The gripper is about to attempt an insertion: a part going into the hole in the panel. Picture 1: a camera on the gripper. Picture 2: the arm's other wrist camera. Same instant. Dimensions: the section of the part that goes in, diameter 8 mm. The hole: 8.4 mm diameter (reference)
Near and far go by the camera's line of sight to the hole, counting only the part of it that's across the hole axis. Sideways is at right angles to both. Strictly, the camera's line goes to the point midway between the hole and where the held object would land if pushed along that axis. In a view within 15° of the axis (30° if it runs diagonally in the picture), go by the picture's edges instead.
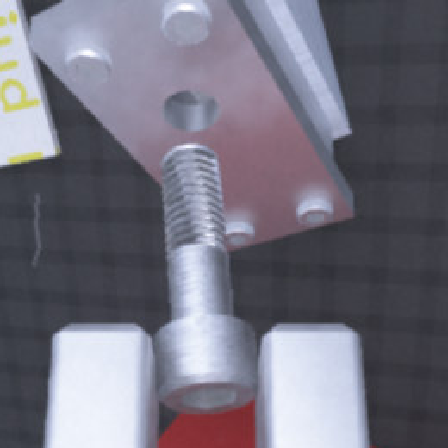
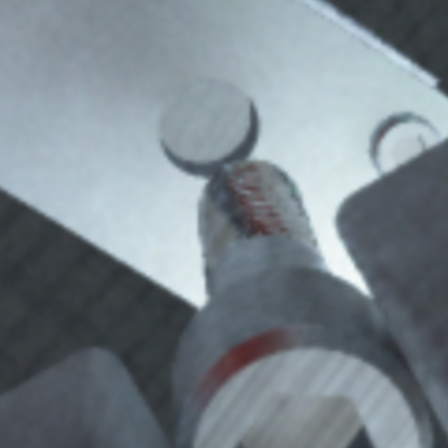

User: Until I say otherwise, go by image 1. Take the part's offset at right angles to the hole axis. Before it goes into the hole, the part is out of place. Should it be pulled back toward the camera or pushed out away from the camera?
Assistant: Pushed out
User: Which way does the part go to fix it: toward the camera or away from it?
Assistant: Away from the camera, 3.6 mm.
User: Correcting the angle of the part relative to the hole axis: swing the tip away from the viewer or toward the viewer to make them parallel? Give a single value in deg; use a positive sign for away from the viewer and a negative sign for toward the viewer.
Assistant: 0
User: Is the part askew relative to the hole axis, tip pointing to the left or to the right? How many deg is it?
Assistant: left, 4°
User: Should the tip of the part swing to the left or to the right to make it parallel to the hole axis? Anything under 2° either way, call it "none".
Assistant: right
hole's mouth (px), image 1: (190, 111)
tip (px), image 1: (189, 161)
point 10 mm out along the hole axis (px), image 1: (190, 169)
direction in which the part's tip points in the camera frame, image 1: [-0.08, -0.93, 0.35]
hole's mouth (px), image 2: (209, 128)
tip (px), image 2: (250, 208)
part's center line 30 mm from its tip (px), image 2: (296, 412)
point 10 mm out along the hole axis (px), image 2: (223, 160)
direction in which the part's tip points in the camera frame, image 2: [-0.06, -0.12, 0.99]
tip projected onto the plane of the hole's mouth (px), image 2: (230, 166)
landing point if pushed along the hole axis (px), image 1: (190, 93)
